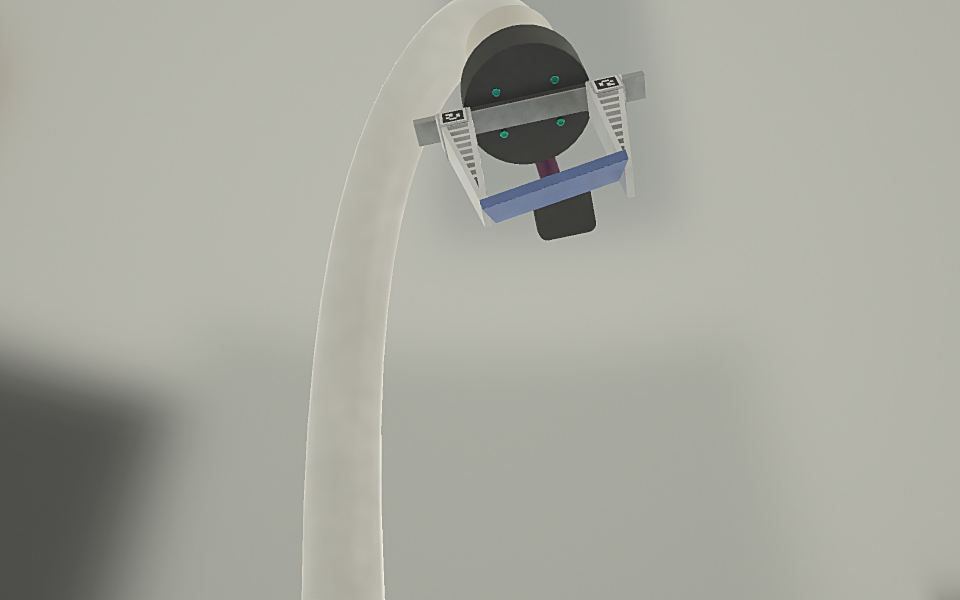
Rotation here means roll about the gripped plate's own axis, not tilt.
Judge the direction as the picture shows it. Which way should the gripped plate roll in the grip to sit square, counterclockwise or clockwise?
Clockwise
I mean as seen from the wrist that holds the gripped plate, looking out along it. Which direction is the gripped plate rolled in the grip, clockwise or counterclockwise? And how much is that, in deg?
Clockwise, 7 deg
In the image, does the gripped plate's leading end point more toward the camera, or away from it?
Toward
